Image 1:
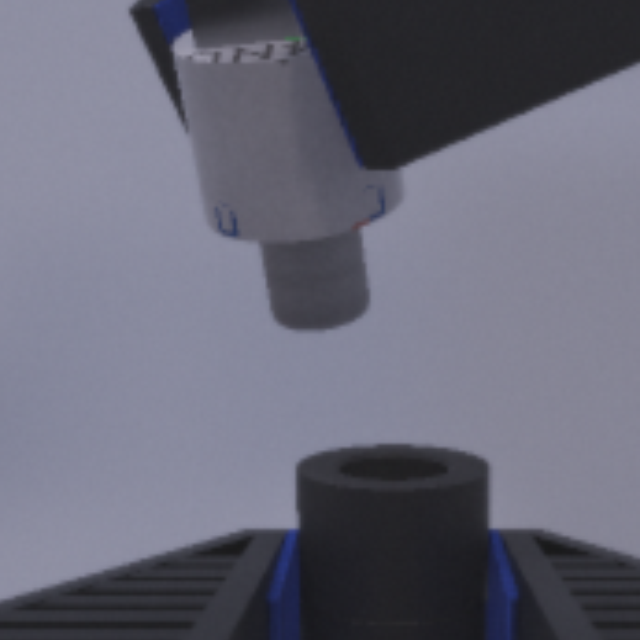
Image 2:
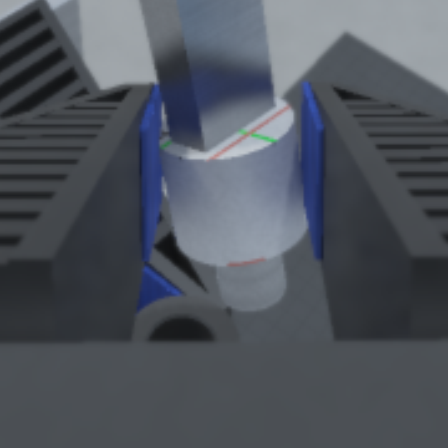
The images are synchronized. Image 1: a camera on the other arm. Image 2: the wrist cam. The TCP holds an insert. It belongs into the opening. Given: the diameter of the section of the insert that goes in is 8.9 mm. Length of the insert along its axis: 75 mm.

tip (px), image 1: [321, 310]
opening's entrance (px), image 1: [393, 465]
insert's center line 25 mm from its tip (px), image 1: [278, 30]
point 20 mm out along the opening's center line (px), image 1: [393, 230]
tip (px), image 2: [253, 290]
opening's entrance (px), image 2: [180, 344]
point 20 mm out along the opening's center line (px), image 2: [175, 251]
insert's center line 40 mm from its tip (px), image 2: [205, 11]
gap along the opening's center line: 12.3 mm
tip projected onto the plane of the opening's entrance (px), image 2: [252, 345]
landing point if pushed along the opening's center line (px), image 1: [323, 445]
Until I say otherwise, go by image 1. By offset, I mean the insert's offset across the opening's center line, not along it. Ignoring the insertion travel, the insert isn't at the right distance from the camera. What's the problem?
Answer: It's too far from the camera.
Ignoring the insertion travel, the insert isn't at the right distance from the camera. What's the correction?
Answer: Bring it closer to the camera.
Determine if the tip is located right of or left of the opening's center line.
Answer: left
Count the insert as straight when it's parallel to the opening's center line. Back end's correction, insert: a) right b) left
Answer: a
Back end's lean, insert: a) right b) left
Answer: b
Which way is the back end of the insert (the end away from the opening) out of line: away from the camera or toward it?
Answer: Toward it
